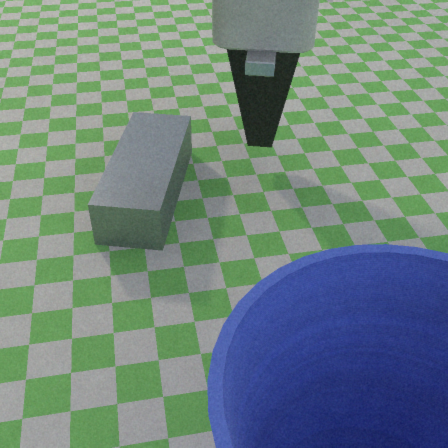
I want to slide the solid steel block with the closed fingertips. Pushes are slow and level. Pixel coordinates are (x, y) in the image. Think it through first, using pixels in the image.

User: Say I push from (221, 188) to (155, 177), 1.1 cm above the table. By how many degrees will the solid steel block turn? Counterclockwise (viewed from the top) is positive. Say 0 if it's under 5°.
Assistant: Center of mass: (146, 175)
The line of the push goes through the center of mass.
That leaves almost no lever to turn it.
Answer: 0
